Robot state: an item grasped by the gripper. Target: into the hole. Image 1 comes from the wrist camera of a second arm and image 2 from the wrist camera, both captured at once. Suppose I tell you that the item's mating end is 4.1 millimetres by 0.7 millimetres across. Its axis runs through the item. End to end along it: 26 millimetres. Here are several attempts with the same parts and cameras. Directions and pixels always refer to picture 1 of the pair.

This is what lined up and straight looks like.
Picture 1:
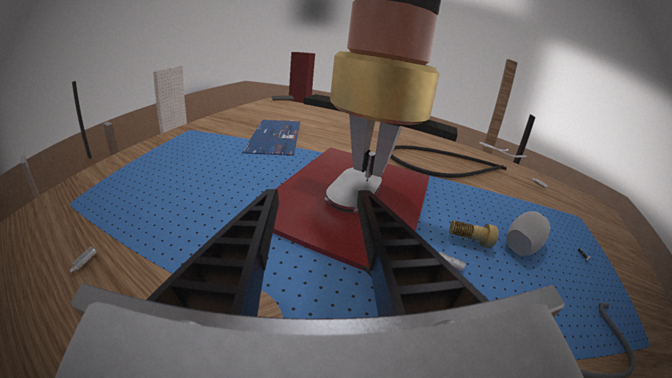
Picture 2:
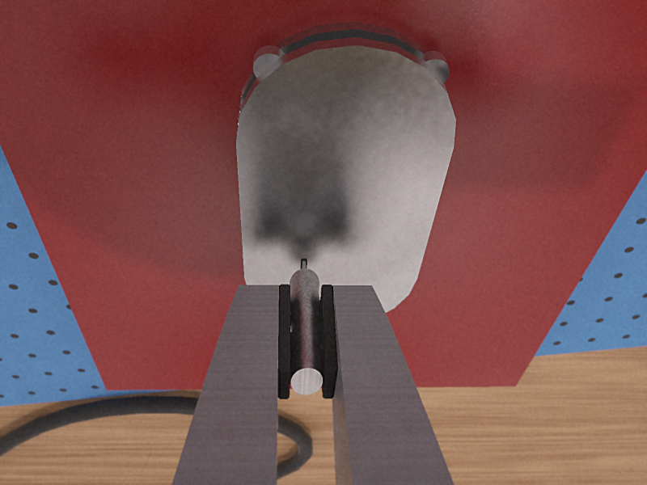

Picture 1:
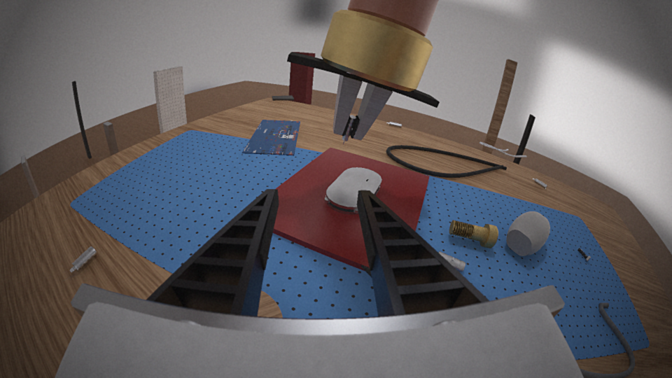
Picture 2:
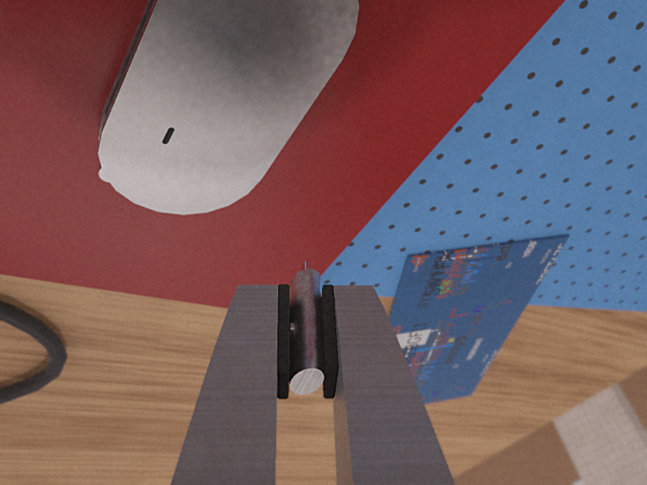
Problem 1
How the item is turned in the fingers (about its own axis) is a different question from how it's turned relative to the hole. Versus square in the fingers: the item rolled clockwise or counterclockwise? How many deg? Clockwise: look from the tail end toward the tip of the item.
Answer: 14° clockwise
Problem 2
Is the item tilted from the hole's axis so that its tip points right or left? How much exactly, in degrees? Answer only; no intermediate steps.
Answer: 11° left
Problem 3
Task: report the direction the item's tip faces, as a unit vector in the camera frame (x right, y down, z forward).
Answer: [-0.28, 0.79, 0.55]
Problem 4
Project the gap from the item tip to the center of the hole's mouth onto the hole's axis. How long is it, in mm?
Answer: 27 mm

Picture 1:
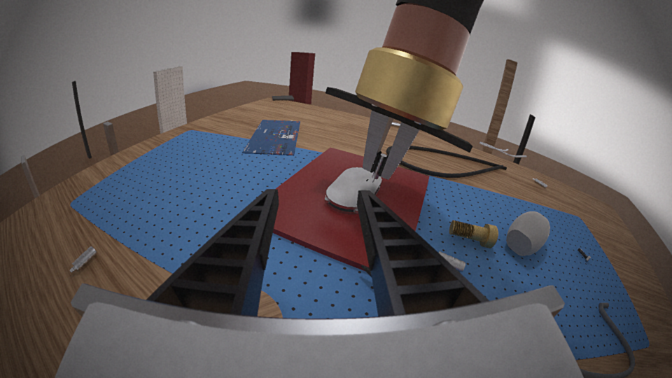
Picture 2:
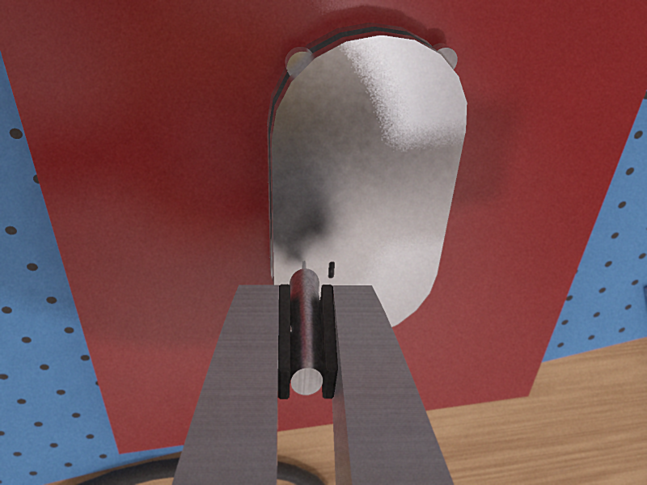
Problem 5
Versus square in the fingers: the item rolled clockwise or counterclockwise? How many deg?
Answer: 0°
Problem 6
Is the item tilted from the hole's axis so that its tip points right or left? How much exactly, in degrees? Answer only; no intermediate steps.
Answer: 10° left
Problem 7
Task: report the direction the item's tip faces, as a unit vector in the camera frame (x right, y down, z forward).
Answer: [-0.30, 0.86, 0.42]
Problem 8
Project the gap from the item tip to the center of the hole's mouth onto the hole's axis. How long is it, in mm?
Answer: 2 mm

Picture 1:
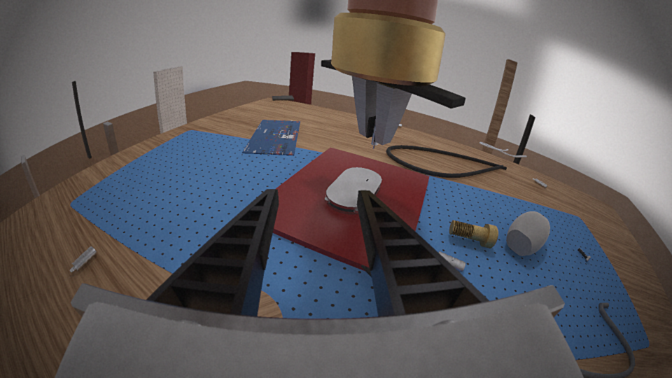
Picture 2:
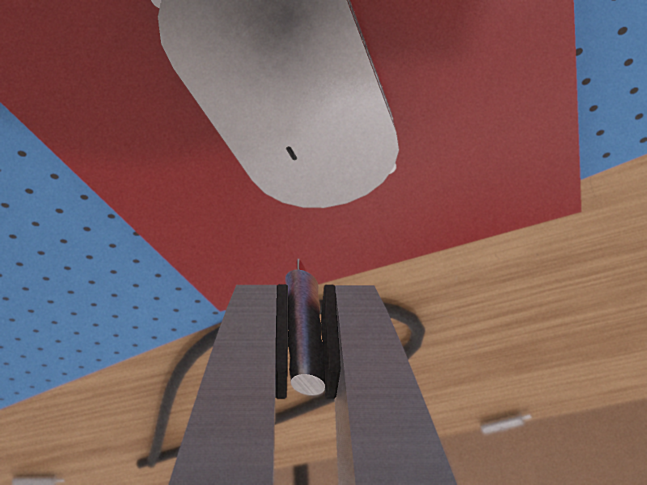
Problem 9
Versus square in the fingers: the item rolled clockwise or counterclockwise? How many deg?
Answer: 22° counterclockwise
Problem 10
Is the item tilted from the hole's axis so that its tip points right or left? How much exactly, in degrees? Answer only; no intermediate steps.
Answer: 0°
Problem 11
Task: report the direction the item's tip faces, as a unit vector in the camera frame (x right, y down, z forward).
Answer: [-0.10, 0.84, 0.54]
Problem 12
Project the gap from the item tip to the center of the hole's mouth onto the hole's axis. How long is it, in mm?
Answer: 30 mm
